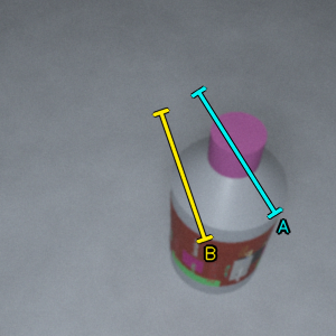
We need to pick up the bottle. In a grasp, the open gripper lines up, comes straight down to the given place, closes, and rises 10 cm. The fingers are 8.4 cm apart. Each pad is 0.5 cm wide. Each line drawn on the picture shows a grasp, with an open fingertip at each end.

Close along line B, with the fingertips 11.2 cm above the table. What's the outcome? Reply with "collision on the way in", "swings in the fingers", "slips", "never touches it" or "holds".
never touches it
